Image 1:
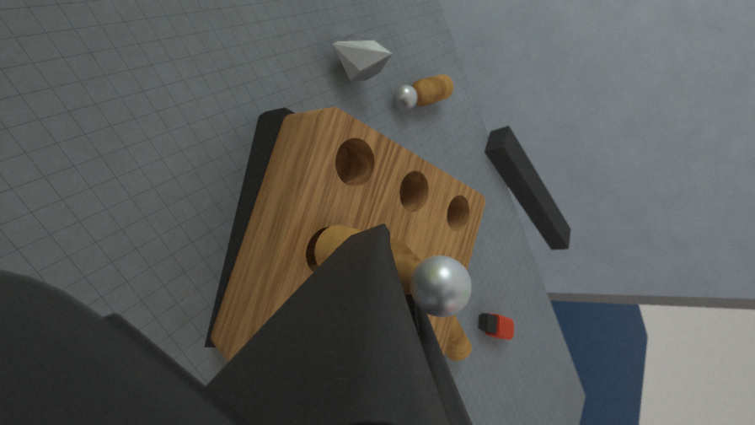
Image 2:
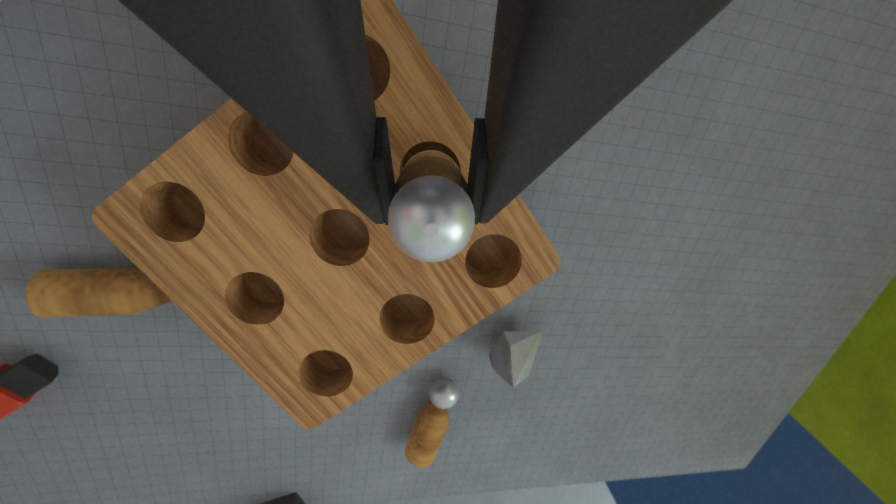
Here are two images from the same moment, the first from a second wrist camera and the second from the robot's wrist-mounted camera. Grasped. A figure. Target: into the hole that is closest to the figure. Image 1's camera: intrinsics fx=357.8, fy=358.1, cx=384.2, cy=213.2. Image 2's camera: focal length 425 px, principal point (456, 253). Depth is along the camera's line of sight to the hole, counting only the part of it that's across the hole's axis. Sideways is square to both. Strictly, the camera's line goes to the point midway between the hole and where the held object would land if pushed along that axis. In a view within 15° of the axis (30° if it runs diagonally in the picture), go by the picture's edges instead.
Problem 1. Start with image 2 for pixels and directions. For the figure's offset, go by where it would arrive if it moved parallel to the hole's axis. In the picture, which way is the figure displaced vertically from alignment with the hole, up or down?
Down

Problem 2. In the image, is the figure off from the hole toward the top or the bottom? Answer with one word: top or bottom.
bottom
